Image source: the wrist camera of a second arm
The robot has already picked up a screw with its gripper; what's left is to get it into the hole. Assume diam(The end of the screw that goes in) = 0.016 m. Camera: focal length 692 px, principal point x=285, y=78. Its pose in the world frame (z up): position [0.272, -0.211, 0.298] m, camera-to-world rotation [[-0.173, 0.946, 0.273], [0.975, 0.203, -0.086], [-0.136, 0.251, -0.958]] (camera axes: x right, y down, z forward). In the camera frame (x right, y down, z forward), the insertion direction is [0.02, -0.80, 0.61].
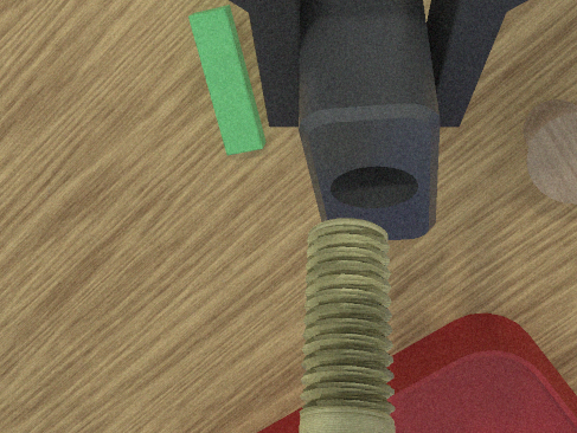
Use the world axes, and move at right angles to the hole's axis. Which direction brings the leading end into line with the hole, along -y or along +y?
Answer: +y
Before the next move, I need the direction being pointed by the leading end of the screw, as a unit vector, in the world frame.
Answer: [-0.59, -0.15, -0.79]
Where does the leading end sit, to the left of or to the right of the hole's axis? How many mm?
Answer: Left, 5.5 mm
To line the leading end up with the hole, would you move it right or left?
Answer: Right
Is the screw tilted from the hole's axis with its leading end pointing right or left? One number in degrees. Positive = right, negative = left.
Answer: 2.3
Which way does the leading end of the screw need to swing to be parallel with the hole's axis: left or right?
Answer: Left
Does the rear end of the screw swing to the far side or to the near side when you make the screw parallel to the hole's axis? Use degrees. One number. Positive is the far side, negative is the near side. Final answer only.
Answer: 0.5
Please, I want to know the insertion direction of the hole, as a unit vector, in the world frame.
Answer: [-0.59, -0.20, -0.78]
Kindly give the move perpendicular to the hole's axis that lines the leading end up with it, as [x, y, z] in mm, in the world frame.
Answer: [-3.6, 4.9, 1.5]
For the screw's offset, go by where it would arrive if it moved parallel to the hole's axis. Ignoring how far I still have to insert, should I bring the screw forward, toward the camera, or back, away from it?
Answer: I should bring it forward.
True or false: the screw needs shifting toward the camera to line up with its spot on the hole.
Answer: True
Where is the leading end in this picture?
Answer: x=347, y=234
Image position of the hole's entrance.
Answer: x=374, y=188
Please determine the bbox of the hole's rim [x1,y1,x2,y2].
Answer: [330, 166, 417, 208]
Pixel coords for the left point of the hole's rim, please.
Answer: x=330, y=189
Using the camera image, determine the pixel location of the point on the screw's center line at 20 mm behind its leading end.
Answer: x=347, y=340
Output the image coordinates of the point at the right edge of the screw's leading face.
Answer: x=385, y=235
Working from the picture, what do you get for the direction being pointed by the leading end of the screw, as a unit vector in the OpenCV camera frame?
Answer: [0.06, -0.79, 0.61]
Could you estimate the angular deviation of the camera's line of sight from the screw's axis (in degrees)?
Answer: 65.1°
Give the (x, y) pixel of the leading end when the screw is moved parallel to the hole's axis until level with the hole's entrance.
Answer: x=346, y=196
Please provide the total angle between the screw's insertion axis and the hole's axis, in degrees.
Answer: 2.4°
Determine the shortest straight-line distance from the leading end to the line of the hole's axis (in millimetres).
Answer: 6.2 mm
